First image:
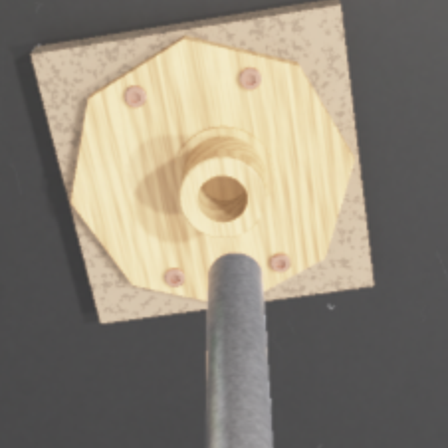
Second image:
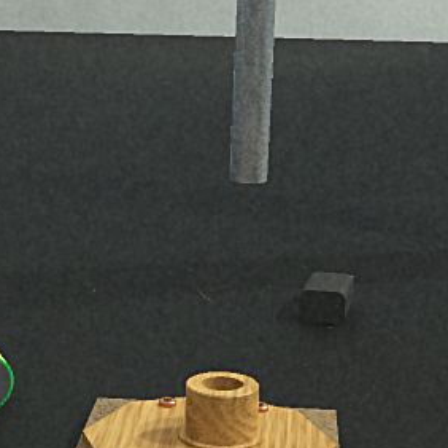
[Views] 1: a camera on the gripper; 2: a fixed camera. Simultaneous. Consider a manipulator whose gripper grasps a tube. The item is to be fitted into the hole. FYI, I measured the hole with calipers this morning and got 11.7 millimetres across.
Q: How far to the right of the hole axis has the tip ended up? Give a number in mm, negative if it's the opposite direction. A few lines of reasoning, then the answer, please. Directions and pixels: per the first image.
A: Tip at (235, 276), hole at (222, 199)
Gap along the axis ≈ 55.4 mm
Pushed straight in, it lands at (239, 164)
Its miss has a component of 15.4 px right
Scale that way ≈ 4.39 px/mm
Offset = 15.4 / 4.39 = 3.5 mm
Final answer: 3.5

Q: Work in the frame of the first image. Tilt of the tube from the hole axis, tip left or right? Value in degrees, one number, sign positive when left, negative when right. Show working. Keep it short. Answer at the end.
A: Tip at (235, 276)
50 mm back along its center line: (238, 441)
If it were straight, that would be at (229, 427)
The difference has a component of 10.7 px right
At about 6.63 px/mm, that's 10.7 / 6.63 = 1.6 mm
Its tail end leans asin(1.6 / 50) = 2° that way, so its tip points left
Final answer: 2

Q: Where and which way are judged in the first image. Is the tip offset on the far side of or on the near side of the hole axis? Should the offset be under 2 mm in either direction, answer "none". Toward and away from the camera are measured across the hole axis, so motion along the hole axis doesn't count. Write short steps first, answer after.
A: The first image: tip at (235, 276), hole at (222, 199)
The second image: tip at (248, 179), hole at (222, 383)
Let g be the gap along the axis, d the offset away from the first image's camera, and s the offset to the right in the first image
s ≈ 3.5 mm
In the first image it looks 14.0 mm out along the axis: 0.4 g + 0.92 d - 0.01 s = 14.0
In the second image it looks 54.7 mm out along the axis: 0.95 g - 0.32 d - 0.09 s = 54.7
Solving: g = 55.0 mm, d = -8.7 mm
Final answer: near side

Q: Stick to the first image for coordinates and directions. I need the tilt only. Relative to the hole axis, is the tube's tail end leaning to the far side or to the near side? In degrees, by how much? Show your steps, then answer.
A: If it were straight, the tube would be seen about 27° from end-on
It's seen about 30° from end-on
Its tail end leans 30 - 27 = 3° to the far side, so its tip points to the near side
Final answer: far side, 3°
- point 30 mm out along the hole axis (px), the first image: (218, 256)
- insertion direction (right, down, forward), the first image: [0.01, -0.53, 0.85]
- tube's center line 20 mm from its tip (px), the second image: (251, 106)
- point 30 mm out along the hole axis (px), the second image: (224, 276)
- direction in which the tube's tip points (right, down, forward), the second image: [-0.03, 0.98, 0.22]
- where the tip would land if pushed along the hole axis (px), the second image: (242, 375)

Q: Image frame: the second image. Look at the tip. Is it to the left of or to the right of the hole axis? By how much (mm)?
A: right, 5.6 mm

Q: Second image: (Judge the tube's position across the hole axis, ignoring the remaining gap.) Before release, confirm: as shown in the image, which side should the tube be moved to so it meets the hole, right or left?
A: Left

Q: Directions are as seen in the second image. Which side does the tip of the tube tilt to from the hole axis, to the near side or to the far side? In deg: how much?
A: far side, 3°

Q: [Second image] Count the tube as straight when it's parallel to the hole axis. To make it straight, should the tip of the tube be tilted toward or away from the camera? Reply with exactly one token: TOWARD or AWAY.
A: TOWARD
